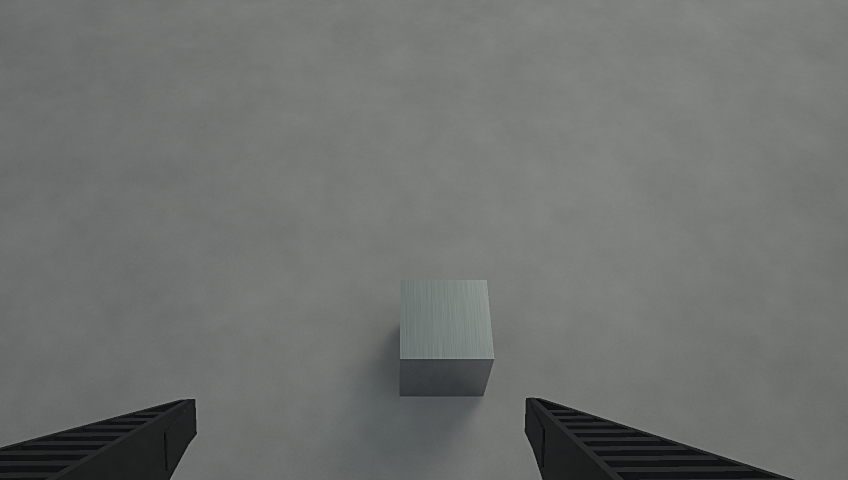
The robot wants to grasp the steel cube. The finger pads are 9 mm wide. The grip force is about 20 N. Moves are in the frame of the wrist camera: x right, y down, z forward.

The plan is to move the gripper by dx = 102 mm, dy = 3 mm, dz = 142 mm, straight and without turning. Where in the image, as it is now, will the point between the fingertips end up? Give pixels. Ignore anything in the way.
(594, 335)

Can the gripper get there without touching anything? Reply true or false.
false

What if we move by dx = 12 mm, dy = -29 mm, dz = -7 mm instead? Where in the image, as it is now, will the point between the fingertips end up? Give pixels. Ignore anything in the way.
(406, 306)

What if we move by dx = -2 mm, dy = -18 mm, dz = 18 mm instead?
(361, 334)

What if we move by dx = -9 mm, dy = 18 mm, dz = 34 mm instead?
(345, 438)

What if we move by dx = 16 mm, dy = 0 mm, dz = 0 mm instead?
(424, 415)

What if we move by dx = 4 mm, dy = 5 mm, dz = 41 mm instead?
(388, 393)

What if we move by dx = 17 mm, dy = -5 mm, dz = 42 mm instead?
(426, 362)
